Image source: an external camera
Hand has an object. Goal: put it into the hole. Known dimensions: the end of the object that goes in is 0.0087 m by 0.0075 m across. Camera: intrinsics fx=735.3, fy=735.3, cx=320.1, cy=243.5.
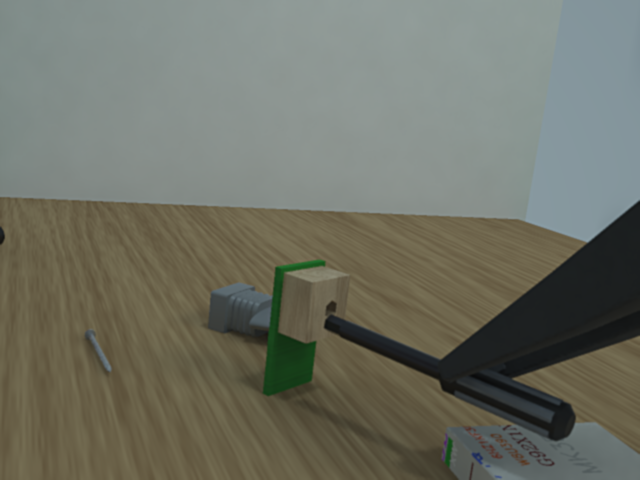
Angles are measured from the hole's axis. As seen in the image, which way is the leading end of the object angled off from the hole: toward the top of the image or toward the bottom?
top

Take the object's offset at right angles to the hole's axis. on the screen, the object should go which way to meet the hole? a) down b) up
b

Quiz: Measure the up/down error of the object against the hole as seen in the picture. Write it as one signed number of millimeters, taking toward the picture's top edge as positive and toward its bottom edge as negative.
-6 mm

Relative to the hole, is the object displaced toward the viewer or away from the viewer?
Toward the viewer

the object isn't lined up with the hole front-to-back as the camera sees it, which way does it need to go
back, away from the camera

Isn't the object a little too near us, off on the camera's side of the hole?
Yes
